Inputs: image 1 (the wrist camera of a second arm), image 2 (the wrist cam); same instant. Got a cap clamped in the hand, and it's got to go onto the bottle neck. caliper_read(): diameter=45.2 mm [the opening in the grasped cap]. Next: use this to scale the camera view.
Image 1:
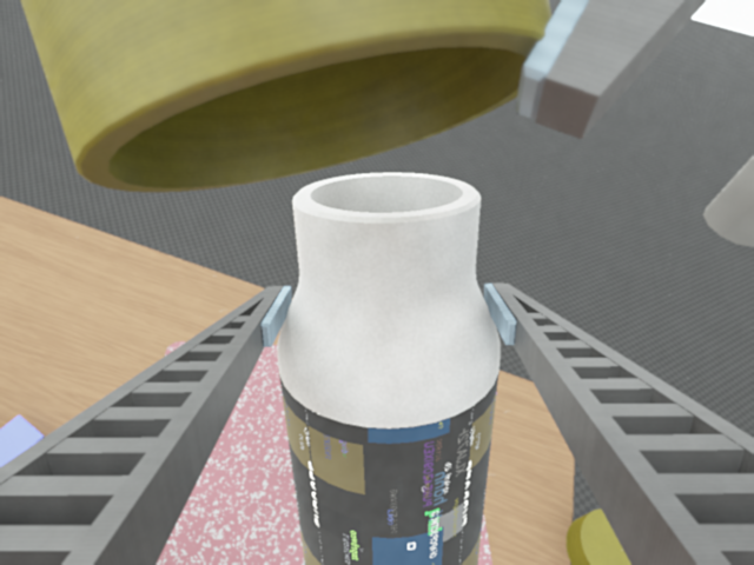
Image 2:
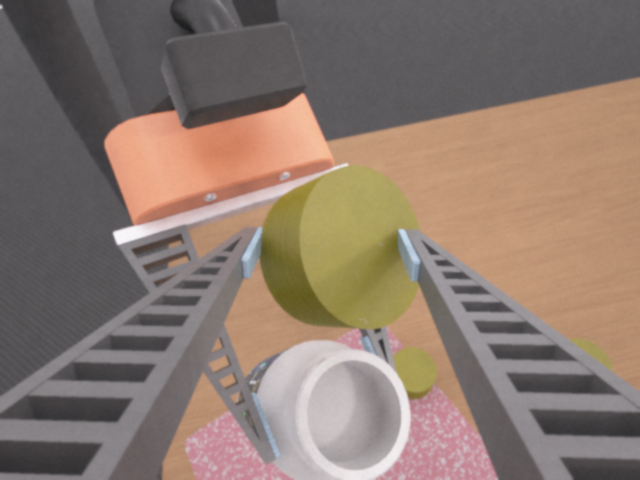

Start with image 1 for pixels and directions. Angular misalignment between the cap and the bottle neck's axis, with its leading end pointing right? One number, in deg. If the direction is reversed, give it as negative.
13
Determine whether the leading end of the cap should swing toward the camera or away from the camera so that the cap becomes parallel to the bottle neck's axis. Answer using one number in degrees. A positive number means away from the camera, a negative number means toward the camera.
18
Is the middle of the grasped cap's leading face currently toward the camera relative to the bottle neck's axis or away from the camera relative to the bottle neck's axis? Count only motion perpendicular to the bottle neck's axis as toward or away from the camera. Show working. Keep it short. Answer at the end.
Image 1: leading end at (327, 136), bottle neck at (386, 191)
Image 2: leading end at (322, 254), bottle neck at (355, 412)
Let g be the gap along the axis, d the offset away from image 1's camera, and s the offset to the right in image 1
s ≈ -8.8 mm
In image 1 it looks 6.2 mm out along the axis: 0.97 g + 0.24 d + 0.01 s = 6.2
In image 2 it looks -49.6 mm across the axis (down is positive): 0.81 d + 0.59 s = -49.6
Solving: g = 20.0 mm, d = -54.8 mm
Answer: toward
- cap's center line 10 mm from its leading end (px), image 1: (304, 47)
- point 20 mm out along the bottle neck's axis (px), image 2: (378, 415)
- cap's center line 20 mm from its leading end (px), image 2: (360, 246)
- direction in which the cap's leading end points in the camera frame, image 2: [-0.58, 0.14, 0.80]
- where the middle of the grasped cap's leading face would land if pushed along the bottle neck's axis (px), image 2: (308, 269)
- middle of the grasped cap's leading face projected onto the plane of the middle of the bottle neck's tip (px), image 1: (337, 292)
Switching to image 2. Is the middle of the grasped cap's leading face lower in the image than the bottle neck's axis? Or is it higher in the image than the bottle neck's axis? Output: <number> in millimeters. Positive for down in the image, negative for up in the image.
-55.6
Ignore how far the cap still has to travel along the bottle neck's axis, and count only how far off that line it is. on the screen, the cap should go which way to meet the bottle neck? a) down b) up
a
